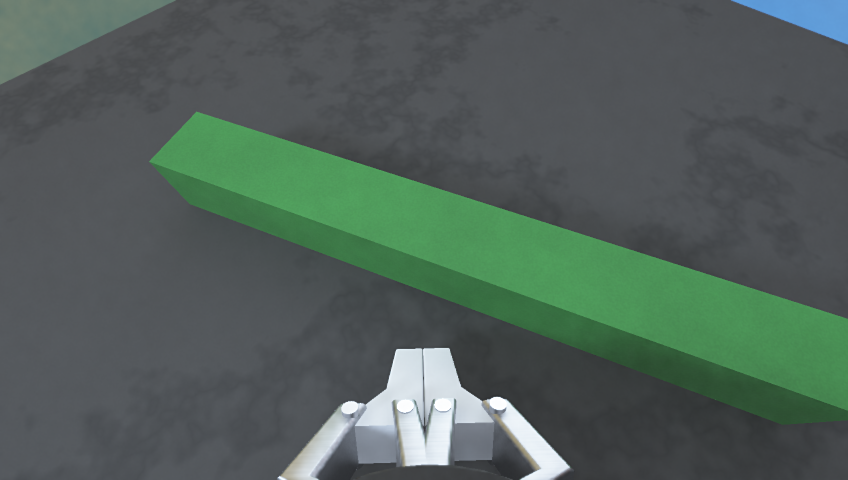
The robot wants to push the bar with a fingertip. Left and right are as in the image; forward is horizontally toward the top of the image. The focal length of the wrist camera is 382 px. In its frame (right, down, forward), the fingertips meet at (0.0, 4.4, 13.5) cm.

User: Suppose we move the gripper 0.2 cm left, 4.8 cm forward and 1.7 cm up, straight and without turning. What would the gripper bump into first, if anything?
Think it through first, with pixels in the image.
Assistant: Path of the gripper's tip: (423, 364) to (418, 222)
Height above the table: 1.4 cm to 3.0 cm
After 2.8 cm, a finger hits the bar at (444, 269).
Answer: The bar
